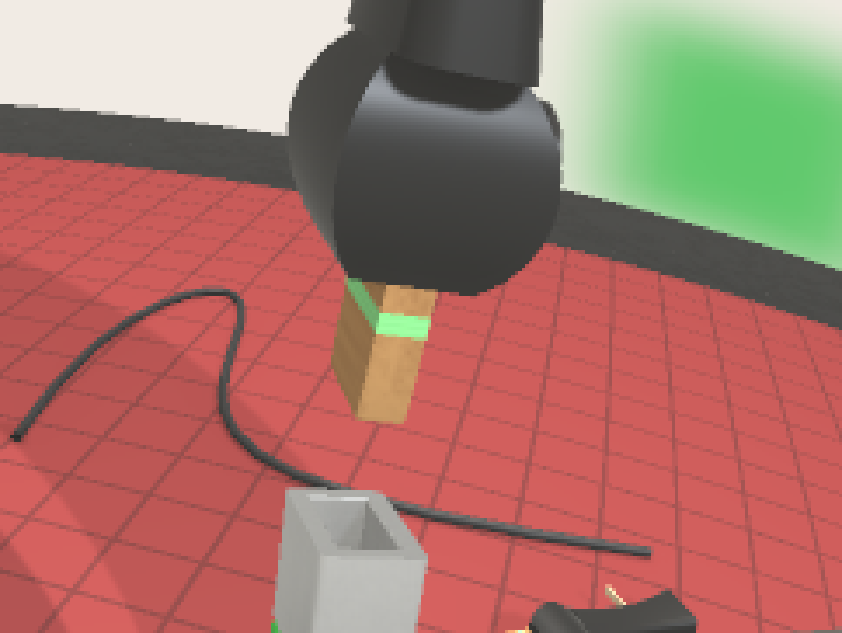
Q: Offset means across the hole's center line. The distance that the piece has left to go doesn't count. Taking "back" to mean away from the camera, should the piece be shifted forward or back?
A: back

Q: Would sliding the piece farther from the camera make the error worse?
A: No

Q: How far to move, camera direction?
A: 1.8 mm away from the camera.

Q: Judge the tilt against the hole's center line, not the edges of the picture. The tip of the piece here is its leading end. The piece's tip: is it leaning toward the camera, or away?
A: away

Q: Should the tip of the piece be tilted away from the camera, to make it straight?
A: No

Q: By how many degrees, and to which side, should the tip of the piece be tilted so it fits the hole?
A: 6° to the right

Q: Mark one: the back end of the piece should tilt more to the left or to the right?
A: left
